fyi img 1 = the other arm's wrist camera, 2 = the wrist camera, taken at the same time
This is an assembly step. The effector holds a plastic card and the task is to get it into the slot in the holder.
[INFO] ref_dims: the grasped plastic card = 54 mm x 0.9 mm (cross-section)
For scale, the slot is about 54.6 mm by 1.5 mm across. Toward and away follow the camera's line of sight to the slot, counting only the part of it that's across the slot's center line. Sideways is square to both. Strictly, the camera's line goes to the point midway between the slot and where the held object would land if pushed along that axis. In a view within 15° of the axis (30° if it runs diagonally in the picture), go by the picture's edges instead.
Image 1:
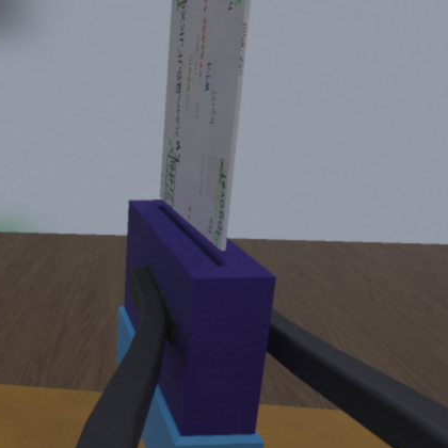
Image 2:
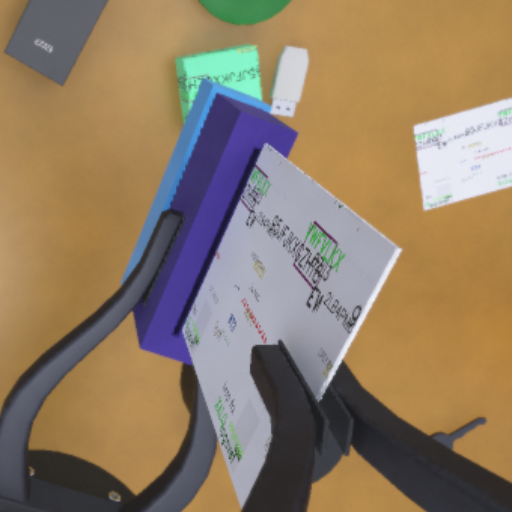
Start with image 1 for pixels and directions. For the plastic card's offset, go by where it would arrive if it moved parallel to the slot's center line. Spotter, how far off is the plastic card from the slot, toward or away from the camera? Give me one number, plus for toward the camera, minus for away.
-2.7 mm

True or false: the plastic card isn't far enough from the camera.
False
